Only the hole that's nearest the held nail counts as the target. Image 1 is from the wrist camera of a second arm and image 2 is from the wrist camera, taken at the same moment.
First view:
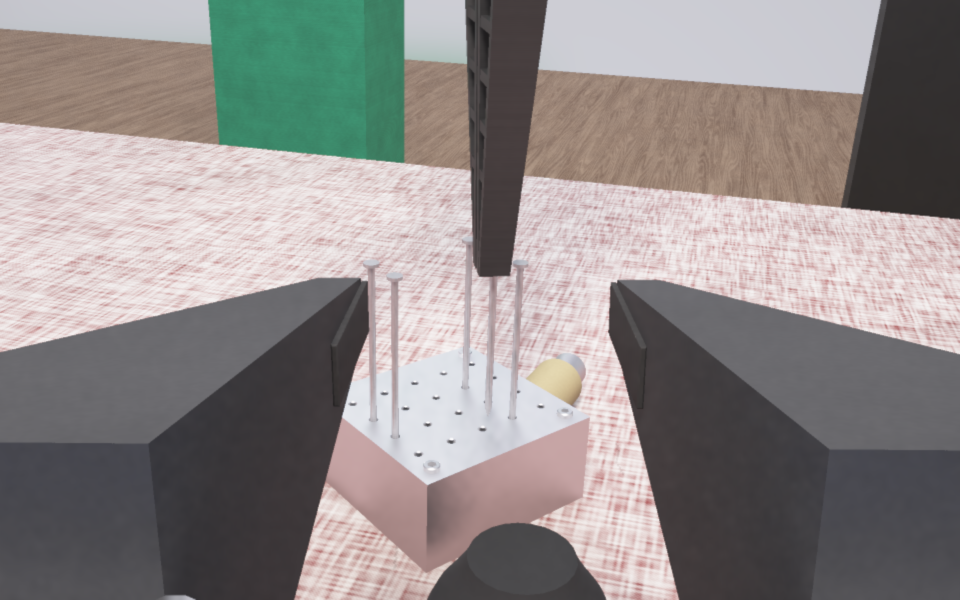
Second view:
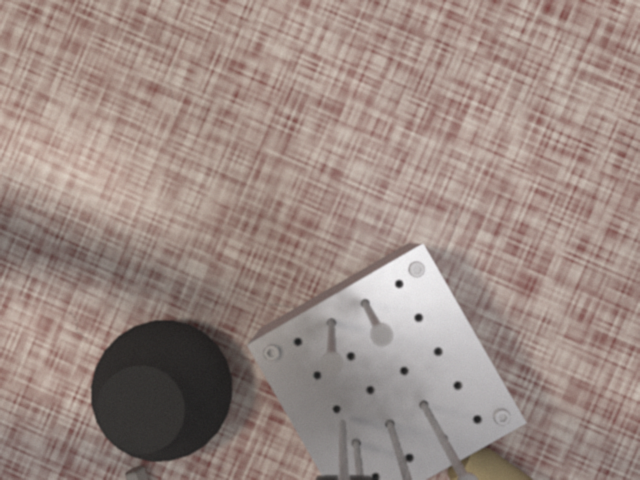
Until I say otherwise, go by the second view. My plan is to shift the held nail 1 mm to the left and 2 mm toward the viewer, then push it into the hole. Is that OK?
Yes. It's already straight, so go ahead.
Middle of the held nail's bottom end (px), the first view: [487, 416]
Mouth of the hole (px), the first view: [482, 428]
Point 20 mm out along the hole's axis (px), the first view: [484, 369]
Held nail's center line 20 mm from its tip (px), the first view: [490, 356]
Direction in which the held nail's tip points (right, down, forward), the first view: [-0.03, 0.91, 0.40]
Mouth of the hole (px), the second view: [336, 409]
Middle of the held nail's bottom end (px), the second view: [342, 419]
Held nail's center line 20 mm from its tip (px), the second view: [343, 446]
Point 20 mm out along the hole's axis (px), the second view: [337, 434]
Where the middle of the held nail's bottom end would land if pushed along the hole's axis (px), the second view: [341, 415]
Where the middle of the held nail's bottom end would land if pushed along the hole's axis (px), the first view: [487, 425]
